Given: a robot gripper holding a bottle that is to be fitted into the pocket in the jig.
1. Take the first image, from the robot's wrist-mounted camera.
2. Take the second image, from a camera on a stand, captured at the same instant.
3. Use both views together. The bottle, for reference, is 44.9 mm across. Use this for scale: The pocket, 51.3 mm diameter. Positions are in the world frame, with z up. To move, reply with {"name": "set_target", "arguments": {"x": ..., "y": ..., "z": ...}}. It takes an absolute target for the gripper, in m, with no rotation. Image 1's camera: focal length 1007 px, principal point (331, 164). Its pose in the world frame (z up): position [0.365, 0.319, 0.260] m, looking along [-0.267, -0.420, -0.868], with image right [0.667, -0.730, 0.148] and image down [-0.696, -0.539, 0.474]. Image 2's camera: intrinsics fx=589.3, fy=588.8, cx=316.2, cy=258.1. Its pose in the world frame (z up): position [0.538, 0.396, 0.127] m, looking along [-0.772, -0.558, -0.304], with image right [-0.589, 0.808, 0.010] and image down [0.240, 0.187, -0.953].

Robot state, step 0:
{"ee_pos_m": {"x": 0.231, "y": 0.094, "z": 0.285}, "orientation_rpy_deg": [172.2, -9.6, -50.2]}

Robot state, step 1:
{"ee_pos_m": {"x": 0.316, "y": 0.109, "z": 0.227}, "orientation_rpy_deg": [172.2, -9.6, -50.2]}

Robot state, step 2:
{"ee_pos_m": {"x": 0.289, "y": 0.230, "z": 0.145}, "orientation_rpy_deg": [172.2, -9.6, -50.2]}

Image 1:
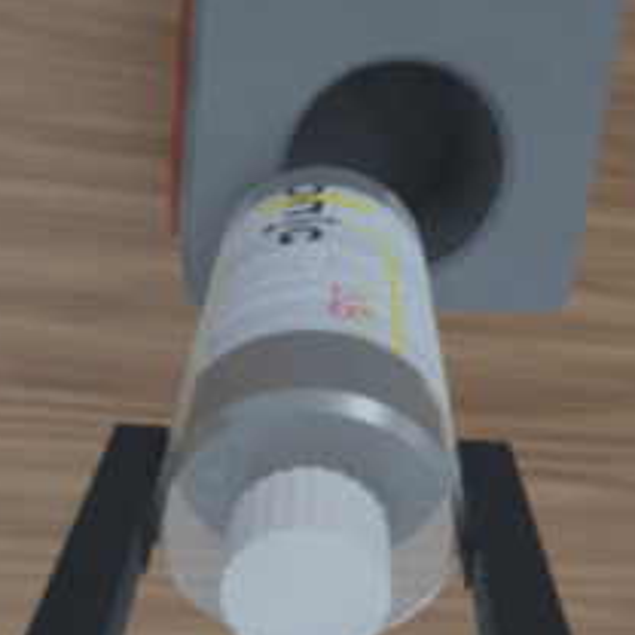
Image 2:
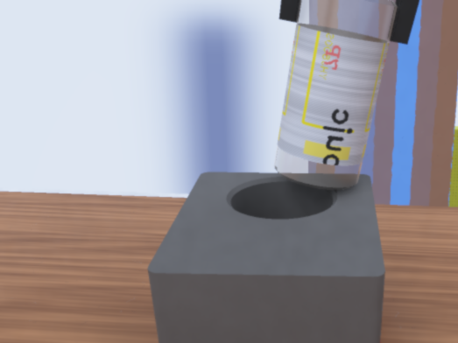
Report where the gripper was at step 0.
{"x": 0.231, "y": 0.094, "z": 0.285}
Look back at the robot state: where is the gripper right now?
{"x": 0.289, "y": 0.230, "z": 0.145}
